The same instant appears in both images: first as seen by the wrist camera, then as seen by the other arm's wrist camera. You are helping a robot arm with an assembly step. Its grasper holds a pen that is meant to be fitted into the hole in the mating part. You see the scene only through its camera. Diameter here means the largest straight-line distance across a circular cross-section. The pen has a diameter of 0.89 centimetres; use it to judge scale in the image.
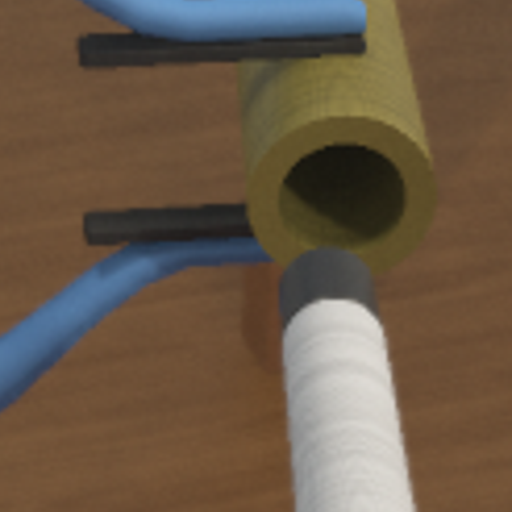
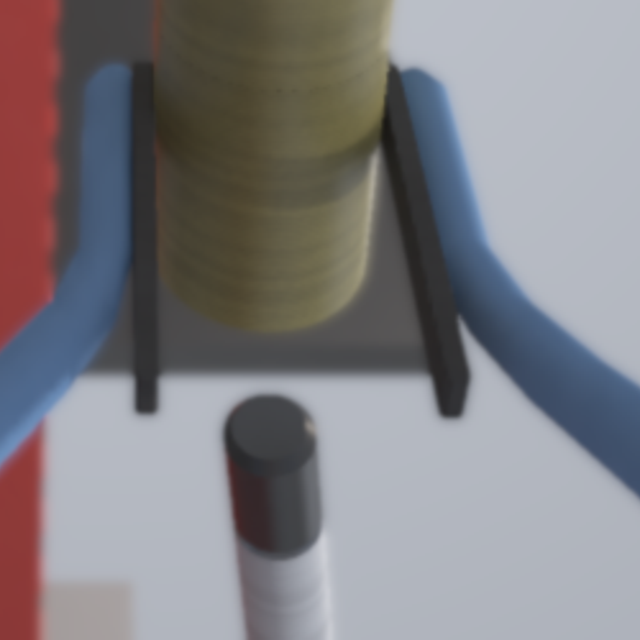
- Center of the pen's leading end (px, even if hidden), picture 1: [325, 287]
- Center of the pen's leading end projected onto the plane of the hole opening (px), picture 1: [312, 186]
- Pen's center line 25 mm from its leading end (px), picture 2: [285, 602]
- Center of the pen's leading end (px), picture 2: [268, 425]
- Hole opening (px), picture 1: [342, 201]
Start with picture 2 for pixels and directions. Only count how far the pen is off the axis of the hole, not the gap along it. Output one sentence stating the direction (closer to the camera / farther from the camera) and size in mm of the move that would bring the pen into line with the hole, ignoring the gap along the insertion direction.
Move it 2.7 mm farther from the camera.
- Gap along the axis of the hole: 19.4 mm
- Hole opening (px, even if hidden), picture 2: [257, 243]
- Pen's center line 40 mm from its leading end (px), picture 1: [353, 503]
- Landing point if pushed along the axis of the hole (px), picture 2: [280, 271]
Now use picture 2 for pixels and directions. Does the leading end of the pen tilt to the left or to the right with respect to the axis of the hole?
Left
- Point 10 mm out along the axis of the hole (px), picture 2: [251, 325]
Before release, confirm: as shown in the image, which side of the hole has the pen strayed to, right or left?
Right
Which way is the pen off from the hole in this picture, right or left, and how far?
Right, 2.2 mm
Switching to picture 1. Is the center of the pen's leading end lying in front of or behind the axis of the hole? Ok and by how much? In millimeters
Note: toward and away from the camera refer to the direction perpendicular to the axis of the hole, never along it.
In front, 2.2 mm
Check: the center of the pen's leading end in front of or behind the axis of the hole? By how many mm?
In front, 2.2 mm
